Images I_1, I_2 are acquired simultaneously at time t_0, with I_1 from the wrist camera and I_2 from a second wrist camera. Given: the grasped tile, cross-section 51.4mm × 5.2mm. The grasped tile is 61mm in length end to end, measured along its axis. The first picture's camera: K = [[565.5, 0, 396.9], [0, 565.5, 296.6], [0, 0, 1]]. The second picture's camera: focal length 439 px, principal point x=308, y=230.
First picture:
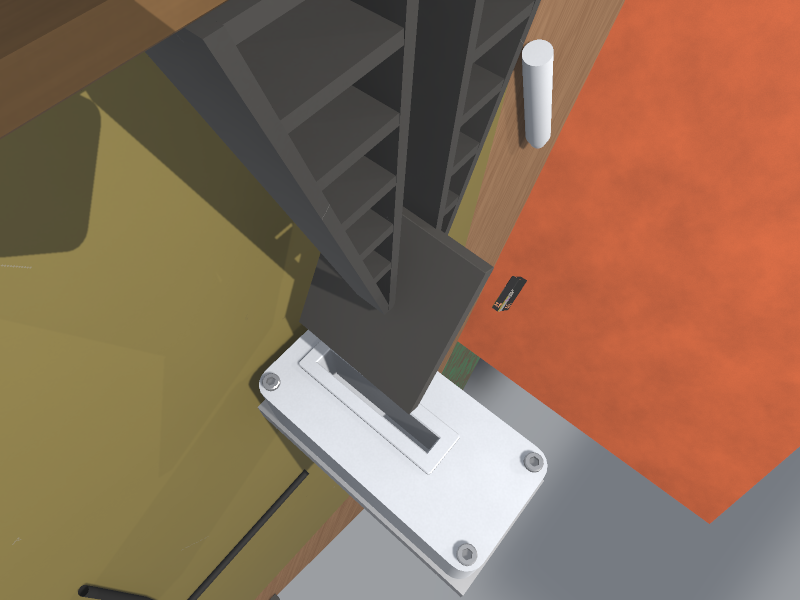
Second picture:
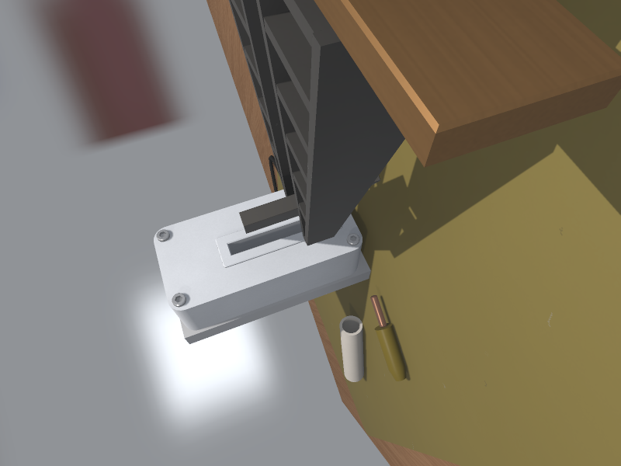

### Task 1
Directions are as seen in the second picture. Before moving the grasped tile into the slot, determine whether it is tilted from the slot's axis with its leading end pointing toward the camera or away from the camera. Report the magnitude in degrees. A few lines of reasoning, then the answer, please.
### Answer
Leading end at x=294, y=211
10 mm back along its center line: x=296, y=209
If it were straight, that would be at x=294, y=199
The difference has a component of 8.5 px toward the camera
At about 1.78 px/mm, that's 8.5 / 1.78 = 4.8 mm
Its rear end leans asin(4.8 / 10) = 29° that way, so its leading end points away from the camera
Answer: Away, 29°
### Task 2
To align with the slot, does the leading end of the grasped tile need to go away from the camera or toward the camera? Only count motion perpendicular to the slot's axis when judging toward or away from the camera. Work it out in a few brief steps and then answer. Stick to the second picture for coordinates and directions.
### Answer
The second picture: leading end at x=294, y=211, slot at x=279, y=232
The first picture: leading end at x=356, y=363, slot at x=376, y=398
Let g be the gap along the axis, d the offset away from the second picture's camera, and s the offset to the right in the second picture
s ≈ 8.9 mm
In the second picture it looks 9.1 mm out along the axis: 0.51 g + 0.86 d - 0.03 s = 9.1
In the first picture it looks 12.7 mm out along the axis: 0.35 g - 0.41 d + 0.84 s = 12.7
Solving: g = 16.3 mm, d = 1.2 mm
Answer: Toward
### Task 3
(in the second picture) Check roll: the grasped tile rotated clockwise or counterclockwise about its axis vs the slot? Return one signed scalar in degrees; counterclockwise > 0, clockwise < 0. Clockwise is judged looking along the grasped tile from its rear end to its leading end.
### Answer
0
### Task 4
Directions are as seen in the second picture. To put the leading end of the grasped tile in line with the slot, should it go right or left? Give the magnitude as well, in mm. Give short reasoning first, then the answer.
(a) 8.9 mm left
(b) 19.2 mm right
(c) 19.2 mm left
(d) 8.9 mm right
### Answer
Leading end at x=294, y=211, slot at x=279, y=232
Gap along the axis ≈ 16.4 mm
Pushed straight in, it lands at x=296, y=228
Its miss has a component of 17.1 px right
Scale that way ≈ 1.93 px/mm
Offset = 17.1 / 1.93 = 8.9 mm
Answer: a
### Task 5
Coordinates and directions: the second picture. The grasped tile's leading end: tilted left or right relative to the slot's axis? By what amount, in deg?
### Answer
Left, 5°
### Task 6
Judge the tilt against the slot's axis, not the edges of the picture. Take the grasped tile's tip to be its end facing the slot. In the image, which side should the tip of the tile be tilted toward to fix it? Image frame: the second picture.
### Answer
Right
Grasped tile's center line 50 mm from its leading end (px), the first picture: x=404, y=248
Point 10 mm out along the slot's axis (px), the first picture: x=374, y=387
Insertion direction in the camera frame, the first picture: [0.02, 0.51, 0.86]
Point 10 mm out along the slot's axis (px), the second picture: x=277, y=222
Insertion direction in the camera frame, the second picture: [0.01, 0.51, 0.86]
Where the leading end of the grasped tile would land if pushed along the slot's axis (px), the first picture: x=359, y=381
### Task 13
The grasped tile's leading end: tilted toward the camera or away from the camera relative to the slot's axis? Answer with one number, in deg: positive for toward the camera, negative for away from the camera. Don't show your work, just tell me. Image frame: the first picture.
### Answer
+17
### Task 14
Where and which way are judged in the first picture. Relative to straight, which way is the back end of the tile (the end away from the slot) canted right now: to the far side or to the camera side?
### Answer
Far side
